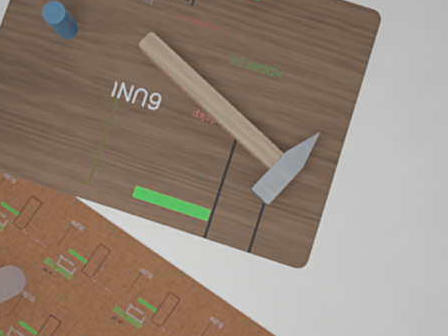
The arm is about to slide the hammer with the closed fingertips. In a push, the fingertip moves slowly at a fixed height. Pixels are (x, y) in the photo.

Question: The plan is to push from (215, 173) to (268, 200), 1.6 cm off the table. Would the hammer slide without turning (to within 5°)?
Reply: No
